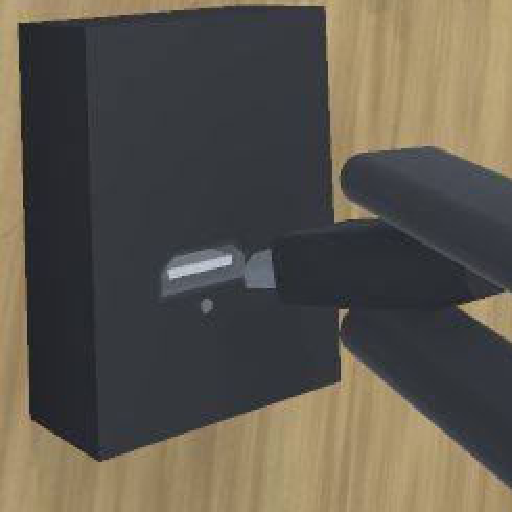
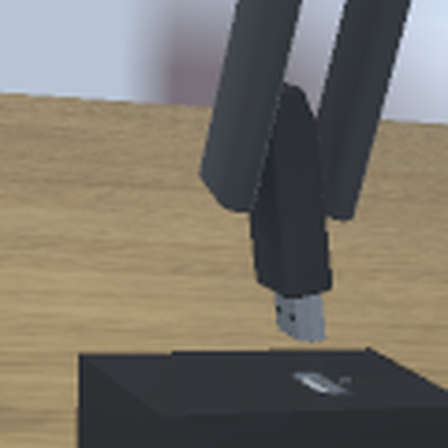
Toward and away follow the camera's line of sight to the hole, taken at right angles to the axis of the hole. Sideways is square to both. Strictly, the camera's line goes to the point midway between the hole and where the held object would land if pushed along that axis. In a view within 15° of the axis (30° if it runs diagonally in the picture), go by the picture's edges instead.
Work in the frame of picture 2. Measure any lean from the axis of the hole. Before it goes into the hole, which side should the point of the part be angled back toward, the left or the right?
It should be angled back toward the left.
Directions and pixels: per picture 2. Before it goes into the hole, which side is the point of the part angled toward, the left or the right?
It's angled toward the right.
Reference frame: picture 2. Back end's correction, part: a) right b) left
a
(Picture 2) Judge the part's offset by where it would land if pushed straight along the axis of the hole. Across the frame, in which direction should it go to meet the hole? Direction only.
right
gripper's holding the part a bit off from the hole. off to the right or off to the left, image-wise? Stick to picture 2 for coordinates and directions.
to the left
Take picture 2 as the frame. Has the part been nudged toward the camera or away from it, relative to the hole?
Away from it
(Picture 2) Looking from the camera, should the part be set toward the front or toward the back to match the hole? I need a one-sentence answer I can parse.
It should be set toward the front.
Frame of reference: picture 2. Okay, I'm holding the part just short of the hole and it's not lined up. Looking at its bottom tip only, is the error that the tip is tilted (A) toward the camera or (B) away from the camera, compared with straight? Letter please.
B
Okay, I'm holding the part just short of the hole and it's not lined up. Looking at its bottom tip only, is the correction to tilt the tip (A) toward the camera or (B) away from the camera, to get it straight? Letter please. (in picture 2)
A
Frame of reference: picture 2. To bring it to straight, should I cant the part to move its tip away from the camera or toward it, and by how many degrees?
Tip toward the camera, 4°
